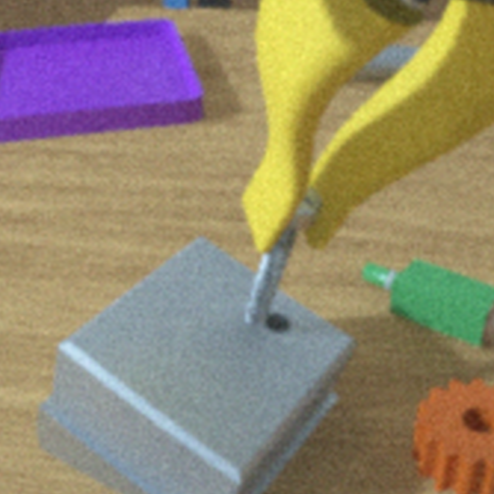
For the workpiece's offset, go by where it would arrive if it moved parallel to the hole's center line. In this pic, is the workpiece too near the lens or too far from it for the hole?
Too near
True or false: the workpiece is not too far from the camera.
True
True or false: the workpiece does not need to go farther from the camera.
False
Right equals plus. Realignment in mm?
6.1 mm
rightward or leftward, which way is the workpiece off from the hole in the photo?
leftward
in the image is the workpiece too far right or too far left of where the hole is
too far left
